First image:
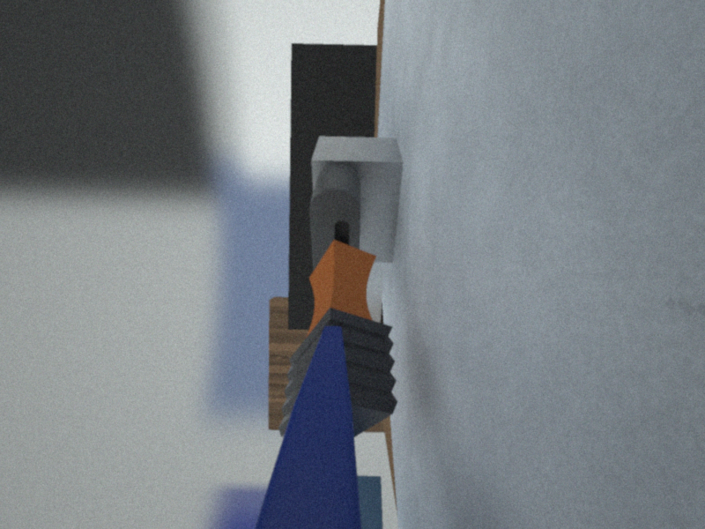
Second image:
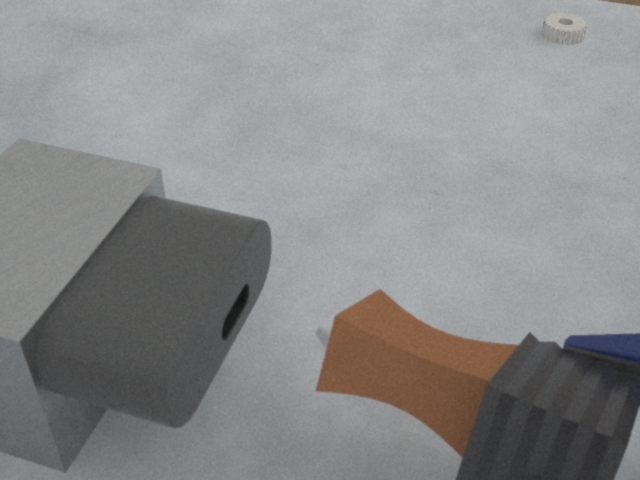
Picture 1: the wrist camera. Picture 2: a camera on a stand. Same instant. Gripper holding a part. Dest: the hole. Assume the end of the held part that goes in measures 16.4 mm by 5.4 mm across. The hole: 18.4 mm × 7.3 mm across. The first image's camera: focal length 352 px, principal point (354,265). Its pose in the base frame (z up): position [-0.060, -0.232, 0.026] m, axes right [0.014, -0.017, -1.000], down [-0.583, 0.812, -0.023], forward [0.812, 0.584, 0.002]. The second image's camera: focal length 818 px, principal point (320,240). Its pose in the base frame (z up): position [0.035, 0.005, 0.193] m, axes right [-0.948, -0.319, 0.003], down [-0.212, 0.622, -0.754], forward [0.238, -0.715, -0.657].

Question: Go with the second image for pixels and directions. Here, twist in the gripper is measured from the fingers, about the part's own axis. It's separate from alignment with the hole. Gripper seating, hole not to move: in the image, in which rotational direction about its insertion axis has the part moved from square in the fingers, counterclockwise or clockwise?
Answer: Clockwise
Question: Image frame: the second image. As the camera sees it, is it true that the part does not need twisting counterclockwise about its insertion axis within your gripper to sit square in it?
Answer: No
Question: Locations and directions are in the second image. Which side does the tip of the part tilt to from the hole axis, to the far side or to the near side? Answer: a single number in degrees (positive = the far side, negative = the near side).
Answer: 7.6
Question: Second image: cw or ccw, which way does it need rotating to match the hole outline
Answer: ccw
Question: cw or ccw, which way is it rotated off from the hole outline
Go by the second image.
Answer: cw
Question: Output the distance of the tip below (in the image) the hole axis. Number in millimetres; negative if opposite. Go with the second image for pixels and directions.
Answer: -1.8
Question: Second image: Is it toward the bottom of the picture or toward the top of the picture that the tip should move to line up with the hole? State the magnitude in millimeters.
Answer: Down, 1.8 mm
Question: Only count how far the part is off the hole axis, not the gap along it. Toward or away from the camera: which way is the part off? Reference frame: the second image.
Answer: Away from the camera
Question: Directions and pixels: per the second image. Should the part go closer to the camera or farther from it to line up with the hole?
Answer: Closer
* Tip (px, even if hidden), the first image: (342,255)
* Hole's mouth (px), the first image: (342,236)
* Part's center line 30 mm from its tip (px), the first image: (339,306)
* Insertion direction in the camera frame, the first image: [0.01, -0.58, 0.81]
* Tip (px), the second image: (324,326)
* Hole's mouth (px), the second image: (236,311)
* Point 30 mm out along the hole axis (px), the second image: (342,338)
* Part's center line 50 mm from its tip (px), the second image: (502,403)
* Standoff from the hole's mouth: 23.9 mm
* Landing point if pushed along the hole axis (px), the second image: (241,306)
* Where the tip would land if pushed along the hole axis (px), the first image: (344,230)
